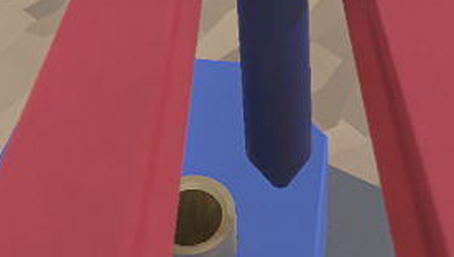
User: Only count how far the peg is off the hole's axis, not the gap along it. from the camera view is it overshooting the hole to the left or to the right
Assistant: to the right
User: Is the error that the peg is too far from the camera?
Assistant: No
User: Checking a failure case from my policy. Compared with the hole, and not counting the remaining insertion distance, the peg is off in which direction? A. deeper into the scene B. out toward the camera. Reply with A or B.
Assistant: B
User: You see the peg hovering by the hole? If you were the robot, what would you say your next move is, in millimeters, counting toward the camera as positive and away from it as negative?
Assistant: -2.8 mm
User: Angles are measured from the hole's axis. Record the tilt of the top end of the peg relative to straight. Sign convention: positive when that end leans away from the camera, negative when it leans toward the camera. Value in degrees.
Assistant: 10°
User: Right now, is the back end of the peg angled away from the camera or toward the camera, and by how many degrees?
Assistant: Away from the camera, 10 degrees
